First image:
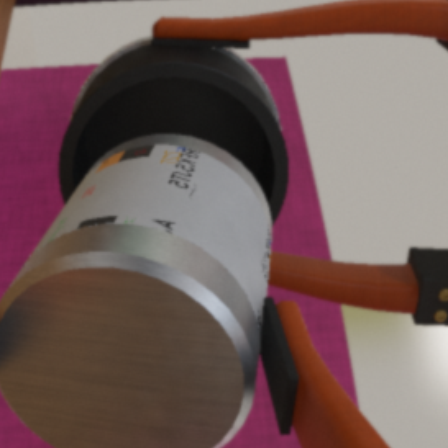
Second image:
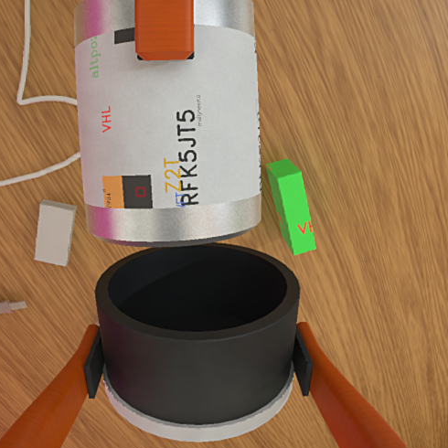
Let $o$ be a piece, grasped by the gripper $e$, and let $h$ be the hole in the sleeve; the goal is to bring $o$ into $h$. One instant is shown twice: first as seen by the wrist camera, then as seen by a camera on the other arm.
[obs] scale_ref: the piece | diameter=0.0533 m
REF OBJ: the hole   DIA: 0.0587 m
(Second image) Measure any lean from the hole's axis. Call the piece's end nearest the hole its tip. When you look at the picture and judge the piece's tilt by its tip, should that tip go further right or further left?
The tip should go further left.

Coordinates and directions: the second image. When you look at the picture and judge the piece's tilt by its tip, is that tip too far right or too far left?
The tip is too far right.

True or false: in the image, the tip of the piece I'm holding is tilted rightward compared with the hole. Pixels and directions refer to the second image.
True

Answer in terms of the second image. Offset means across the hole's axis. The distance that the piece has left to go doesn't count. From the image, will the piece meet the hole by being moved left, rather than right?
No

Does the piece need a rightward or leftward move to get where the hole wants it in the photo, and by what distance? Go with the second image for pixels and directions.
Rightward, 7.0 mm

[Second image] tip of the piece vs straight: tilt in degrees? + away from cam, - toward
-8.0°

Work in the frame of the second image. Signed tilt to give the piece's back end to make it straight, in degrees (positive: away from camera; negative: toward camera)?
-8.0°

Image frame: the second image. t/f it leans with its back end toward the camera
false
